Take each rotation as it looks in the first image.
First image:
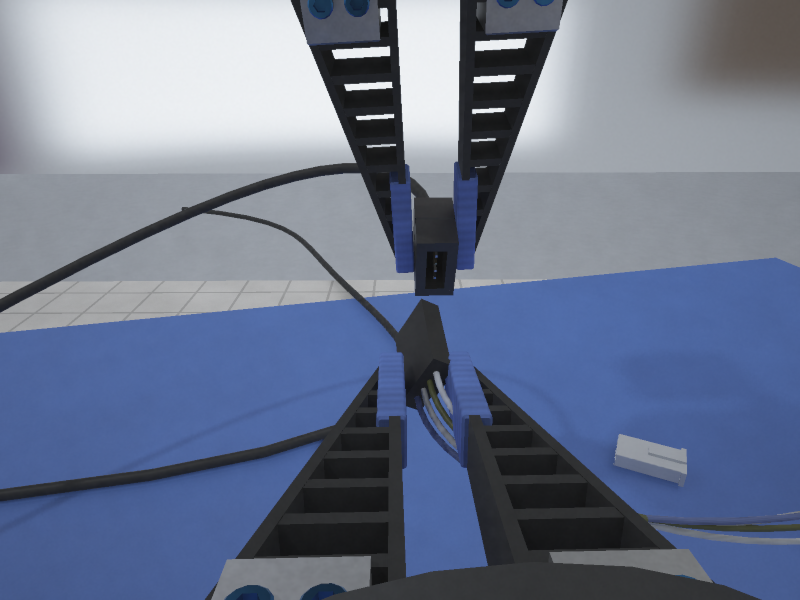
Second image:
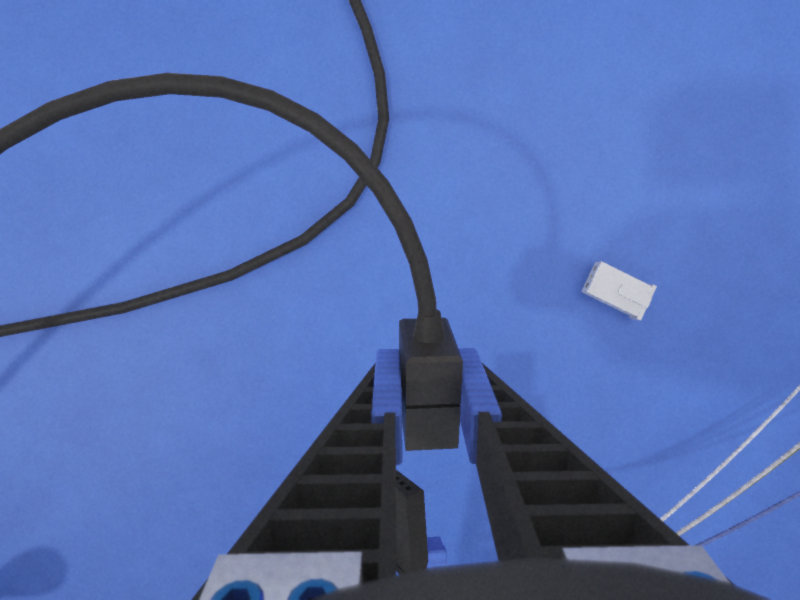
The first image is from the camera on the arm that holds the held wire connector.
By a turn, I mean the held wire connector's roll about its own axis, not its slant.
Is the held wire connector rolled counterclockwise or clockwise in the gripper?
clockwise
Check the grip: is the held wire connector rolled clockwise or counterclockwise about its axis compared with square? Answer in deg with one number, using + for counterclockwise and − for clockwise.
-29
